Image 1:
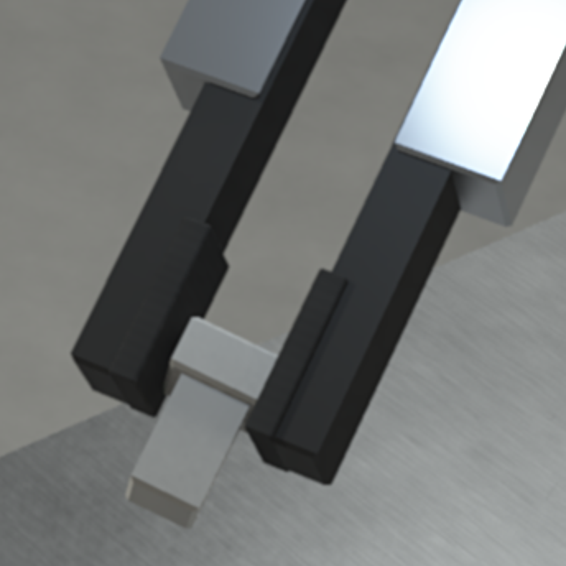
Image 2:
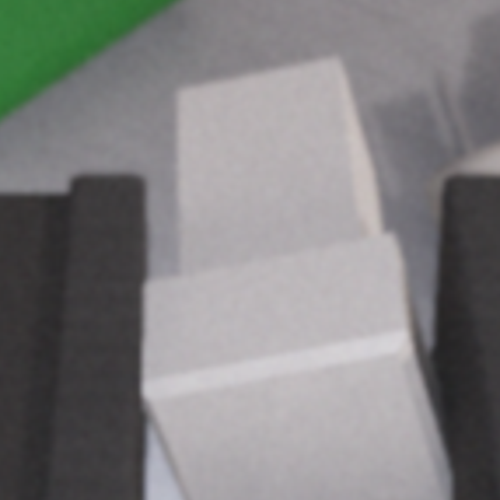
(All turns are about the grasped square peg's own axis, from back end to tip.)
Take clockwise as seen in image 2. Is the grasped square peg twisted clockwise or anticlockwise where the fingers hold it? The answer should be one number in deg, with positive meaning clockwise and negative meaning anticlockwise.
-14.8
